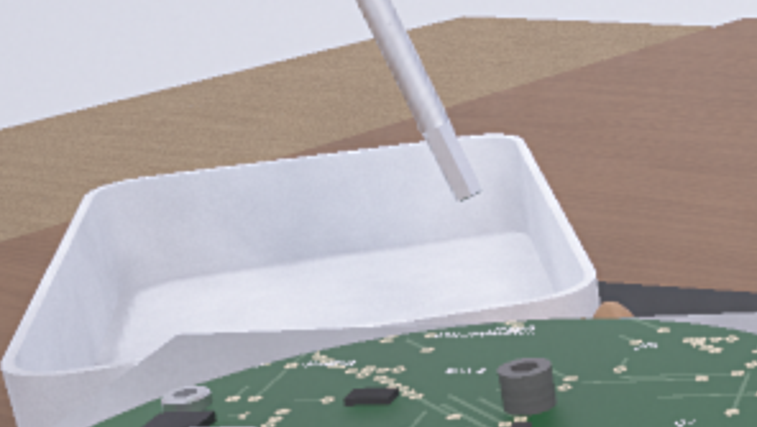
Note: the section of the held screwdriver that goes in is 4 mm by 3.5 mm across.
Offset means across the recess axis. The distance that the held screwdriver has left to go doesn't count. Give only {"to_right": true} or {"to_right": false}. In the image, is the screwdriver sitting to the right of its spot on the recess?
{"to_right": false}

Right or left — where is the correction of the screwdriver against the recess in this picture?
Right

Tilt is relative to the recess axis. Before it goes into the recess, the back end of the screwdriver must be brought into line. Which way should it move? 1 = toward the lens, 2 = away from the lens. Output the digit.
1

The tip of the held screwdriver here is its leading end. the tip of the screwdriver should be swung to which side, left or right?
left

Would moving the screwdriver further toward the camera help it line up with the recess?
No
